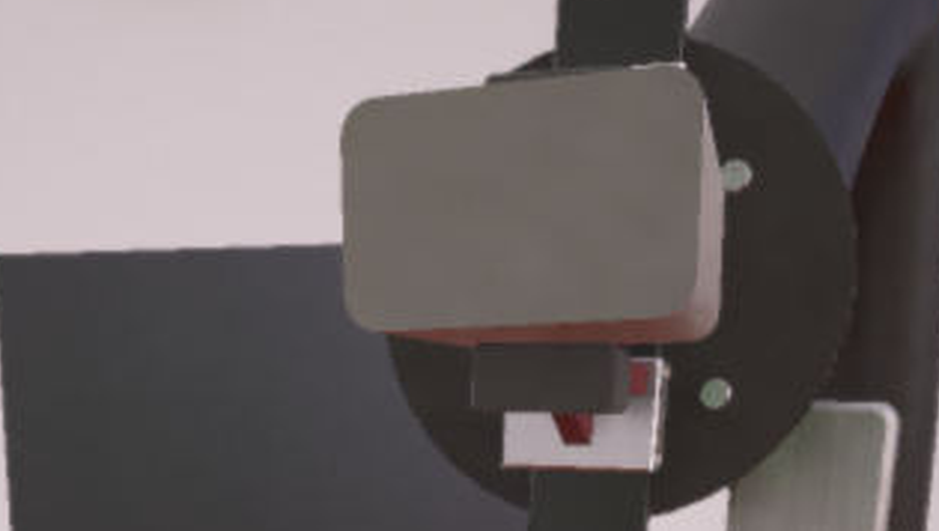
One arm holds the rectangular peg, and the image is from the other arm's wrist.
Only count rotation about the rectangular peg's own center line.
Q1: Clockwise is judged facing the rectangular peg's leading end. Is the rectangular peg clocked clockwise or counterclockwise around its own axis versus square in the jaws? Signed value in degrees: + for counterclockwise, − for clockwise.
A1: 3
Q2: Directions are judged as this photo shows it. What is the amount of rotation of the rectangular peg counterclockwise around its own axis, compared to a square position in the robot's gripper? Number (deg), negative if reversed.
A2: 3
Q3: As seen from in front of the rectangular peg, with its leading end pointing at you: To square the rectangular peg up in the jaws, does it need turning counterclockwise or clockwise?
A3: Clockwise
